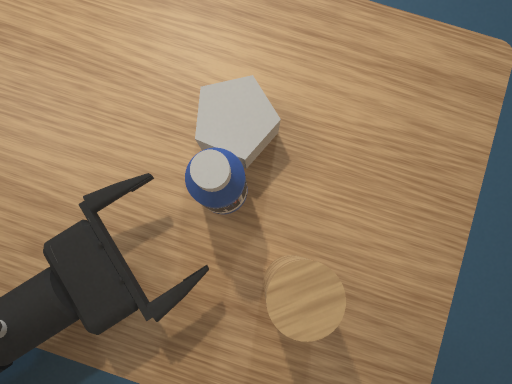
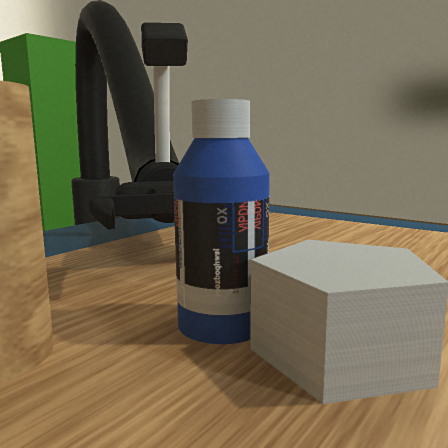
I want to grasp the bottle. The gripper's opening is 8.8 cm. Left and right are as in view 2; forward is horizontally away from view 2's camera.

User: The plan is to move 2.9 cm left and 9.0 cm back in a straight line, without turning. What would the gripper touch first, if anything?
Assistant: The bottle
